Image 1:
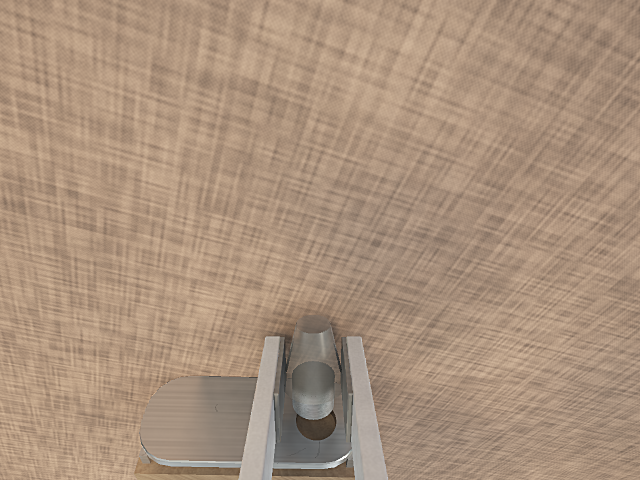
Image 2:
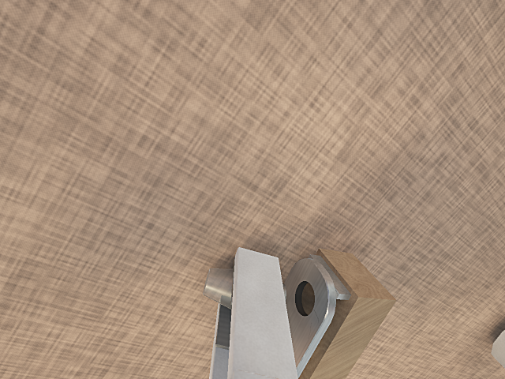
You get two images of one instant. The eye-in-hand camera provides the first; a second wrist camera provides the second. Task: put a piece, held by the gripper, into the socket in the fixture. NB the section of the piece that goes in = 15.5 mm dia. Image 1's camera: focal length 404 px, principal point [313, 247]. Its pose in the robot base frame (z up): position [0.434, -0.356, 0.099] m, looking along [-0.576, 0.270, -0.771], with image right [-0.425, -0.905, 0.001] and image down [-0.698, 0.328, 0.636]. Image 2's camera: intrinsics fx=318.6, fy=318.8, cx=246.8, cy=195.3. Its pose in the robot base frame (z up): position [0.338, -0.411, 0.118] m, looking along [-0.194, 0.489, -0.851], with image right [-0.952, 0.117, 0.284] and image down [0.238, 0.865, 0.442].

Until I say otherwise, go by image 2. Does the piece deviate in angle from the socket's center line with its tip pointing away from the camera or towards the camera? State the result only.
Towards
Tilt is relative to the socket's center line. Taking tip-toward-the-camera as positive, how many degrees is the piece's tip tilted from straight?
15 degrees
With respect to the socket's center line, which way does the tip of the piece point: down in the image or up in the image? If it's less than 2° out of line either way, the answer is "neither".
Down
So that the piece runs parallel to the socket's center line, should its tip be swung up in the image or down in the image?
Up
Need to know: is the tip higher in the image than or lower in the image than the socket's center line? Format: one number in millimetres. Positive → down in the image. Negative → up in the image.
1.6
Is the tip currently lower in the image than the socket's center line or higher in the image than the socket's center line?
Lower
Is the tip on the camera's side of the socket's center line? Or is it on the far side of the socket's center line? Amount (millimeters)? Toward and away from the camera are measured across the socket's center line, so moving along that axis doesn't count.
Far side, 0.7 mm
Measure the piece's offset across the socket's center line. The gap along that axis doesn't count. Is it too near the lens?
No
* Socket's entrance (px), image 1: [316, 420]
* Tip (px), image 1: [313, 404]
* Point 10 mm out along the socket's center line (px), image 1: [317, 407]
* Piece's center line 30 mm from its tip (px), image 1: [313, 336]
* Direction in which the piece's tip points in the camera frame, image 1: [0.00, 0.93, 0.38]
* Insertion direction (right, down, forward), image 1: [-0.05, 0.77, 0.64]
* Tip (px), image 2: [280, 300]
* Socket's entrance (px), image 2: [304, 298]
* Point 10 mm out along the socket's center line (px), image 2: [286, 296]
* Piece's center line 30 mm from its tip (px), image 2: [217, 284]
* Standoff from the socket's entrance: 12.7 mm
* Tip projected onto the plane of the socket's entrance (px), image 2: [303, 301]
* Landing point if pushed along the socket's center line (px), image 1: [311, 421]
